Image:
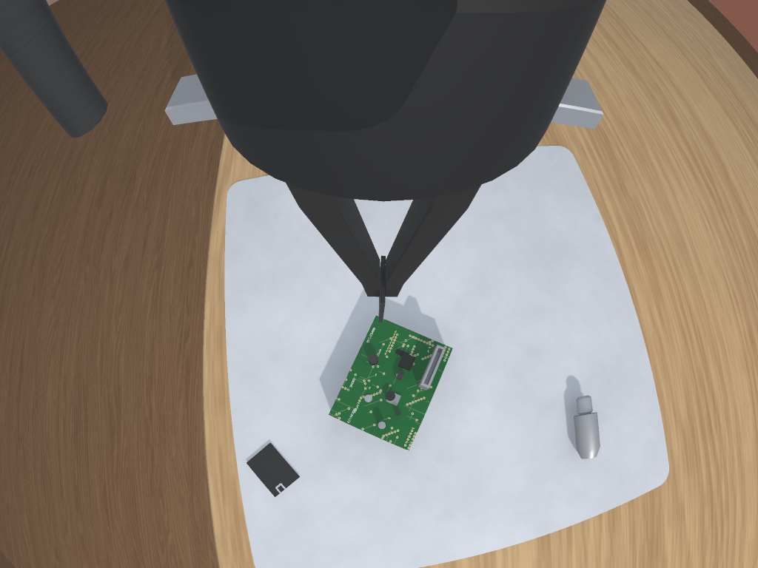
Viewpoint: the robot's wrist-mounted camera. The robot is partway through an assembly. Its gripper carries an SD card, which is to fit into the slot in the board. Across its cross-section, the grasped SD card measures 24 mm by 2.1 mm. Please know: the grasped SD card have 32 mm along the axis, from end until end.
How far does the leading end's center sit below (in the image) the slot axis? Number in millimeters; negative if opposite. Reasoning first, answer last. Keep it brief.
Leading end at (380, 300), slot at (433, 366)
Gap along the axis ≈ 38.9 mm
Pushed straight in, it lands at (380, 319)
Its miss has a component of 47.3 px toward the top of the picture
Scale that way ≈ 1.55 px/mm
Offset = 47.3 / 1.55 = 30.5 mm
Final answer: -30.5
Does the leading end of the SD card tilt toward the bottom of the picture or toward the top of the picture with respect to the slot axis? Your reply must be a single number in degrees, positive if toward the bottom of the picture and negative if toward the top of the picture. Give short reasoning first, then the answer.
Leading end at (380, 300)
30 mm back along its center line: (382, 280)
If it were straight, that would be at (380, 280)
The difference has a component of 0.3 px toward the top of the picture
At about 1.99 px/mm, that's 0.3 / 1.99 = 0.2 mm
Its back end leans asin(0.2 / 30) = 0° that way
Final answer: 0
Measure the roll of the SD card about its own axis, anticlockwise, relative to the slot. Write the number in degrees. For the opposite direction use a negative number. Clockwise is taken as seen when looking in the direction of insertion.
+24
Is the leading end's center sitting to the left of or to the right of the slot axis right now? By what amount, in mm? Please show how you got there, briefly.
Leading end at (380, 300), slot at (433, 366)
Gap along the axis ≈ 38.9 mm
Pushed straight in, it lands at (380, 319)
Its miss has a component of 51.8 px to the left
Scale that way ≈ 1.58 px/mm
Offset = 51.8 / 1.58 = 32.8 mm
Final answer: left, 32.8 mm
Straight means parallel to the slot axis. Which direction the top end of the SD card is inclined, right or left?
It is inclined to the right.
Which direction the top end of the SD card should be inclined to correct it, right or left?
It should be inclined to the left.
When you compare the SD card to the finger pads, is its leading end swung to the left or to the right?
left
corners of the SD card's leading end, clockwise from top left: (379, 280), (383, 280), (382, 322), (378, 322)
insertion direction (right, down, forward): [0.01, 0.35, 0.94]
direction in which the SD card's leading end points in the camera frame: [-0.03, 0.36, 0.93]
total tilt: 2°
